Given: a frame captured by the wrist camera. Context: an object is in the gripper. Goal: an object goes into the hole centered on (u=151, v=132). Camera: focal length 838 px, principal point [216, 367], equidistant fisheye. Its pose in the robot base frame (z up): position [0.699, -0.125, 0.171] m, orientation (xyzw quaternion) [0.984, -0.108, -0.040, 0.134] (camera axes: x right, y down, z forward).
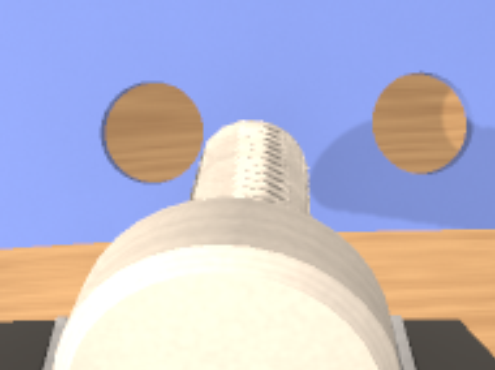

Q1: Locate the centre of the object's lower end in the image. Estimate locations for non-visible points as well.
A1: [253, 169]
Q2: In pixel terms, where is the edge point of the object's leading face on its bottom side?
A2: [253, 215]
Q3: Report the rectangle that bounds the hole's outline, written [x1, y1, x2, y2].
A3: [100, 81, 203, 183]
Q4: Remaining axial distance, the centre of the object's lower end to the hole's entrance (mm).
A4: Can't tell exactly from nearly end-on: about 7 to 21 mm. A side view would settle it.
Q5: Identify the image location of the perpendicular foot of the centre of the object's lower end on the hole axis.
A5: [143, 132]
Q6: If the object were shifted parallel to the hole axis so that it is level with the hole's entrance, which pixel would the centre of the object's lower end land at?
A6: [253, 167]
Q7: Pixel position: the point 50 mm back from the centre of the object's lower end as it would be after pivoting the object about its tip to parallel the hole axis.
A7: [250, 193]
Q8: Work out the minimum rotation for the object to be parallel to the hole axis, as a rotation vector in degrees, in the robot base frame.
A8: [-17, 6, 0]
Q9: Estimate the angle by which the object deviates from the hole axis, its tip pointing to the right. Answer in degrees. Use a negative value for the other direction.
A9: +2
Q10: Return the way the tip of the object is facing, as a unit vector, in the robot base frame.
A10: [0.10, 0.30, -0.95]
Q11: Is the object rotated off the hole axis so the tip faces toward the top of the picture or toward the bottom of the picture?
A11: up
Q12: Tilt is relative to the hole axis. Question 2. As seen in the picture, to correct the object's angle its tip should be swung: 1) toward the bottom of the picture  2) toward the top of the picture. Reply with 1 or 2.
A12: 1
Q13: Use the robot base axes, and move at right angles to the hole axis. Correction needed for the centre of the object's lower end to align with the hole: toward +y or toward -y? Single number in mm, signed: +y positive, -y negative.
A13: +8.9
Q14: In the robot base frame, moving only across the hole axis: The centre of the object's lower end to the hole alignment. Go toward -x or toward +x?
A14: -x
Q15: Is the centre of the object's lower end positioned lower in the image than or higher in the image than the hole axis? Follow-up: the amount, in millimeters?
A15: lower, 5.5 mm
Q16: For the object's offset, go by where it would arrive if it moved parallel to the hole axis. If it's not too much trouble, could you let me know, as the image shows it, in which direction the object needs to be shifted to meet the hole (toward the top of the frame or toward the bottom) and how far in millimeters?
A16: Toward the top of the frame, 5.5 mm
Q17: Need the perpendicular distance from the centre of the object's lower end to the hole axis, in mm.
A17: 16.8 mm
